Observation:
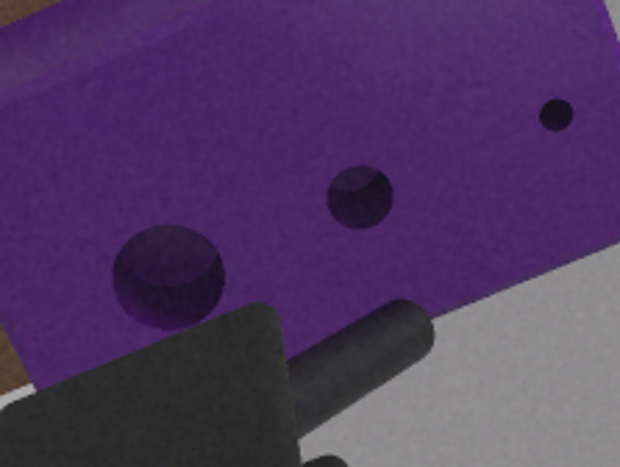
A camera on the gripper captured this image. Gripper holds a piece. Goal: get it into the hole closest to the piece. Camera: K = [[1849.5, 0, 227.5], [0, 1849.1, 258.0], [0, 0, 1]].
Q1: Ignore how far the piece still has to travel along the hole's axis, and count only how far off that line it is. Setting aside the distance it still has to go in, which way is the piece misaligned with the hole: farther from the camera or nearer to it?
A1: Farther

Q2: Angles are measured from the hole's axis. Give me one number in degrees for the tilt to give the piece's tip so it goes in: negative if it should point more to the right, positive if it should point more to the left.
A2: +30°

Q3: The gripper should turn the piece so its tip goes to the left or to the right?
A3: So the tip goes to the left.

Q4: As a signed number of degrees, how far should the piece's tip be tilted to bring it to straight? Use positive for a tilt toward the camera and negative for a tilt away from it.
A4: +15°
